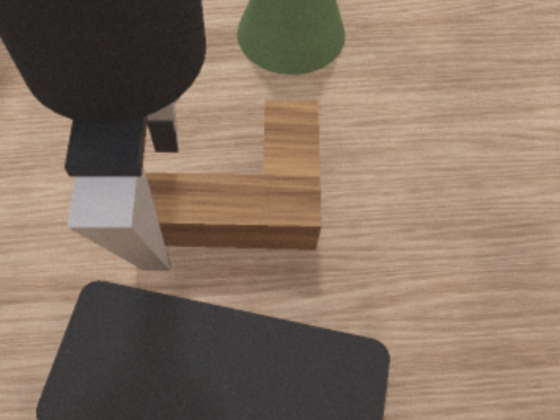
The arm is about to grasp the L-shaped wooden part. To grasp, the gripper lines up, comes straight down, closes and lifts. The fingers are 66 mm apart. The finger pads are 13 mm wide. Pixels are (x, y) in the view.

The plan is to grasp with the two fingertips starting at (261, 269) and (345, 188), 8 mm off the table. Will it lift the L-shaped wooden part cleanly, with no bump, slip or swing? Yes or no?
No
